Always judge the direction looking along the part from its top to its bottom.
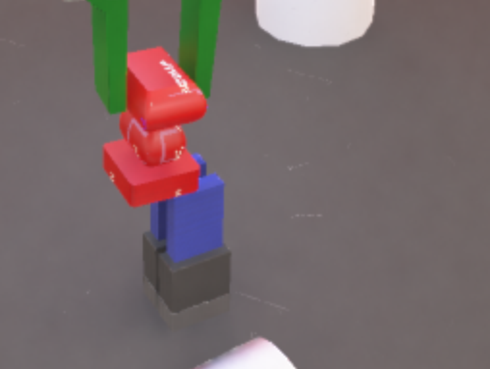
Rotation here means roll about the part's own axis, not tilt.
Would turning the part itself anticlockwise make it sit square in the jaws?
No
